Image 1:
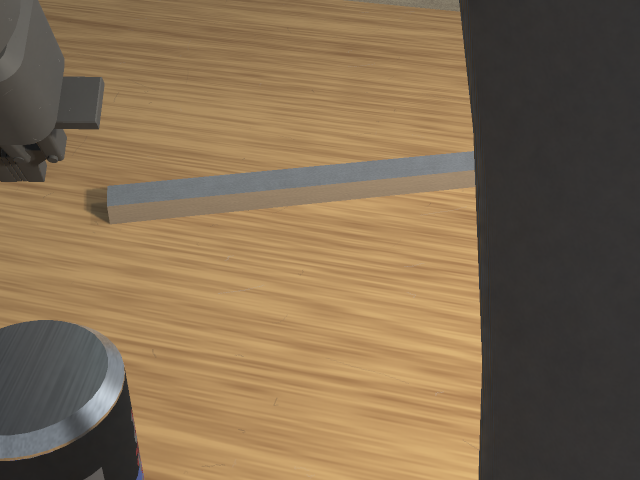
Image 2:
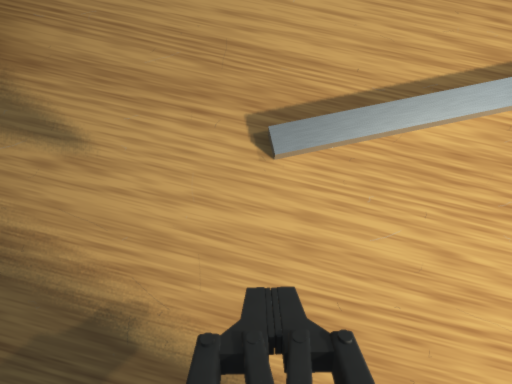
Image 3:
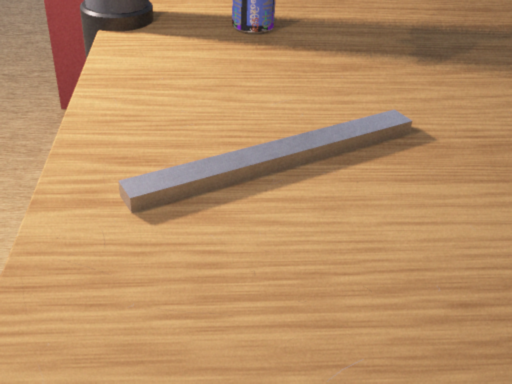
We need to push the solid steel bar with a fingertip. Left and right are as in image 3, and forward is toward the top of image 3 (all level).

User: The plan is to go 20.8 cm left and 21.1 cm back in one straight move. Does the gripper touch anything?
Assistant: No
